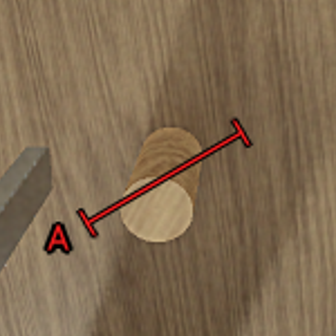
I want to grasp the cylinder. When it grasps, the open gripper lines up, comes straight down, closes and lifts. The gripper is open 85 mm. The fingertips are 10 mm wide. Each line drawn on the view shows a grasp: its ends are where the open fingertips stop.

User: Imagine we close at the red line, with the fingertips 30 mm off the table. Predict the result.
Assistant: It's held firmly, and lifts cleanly.
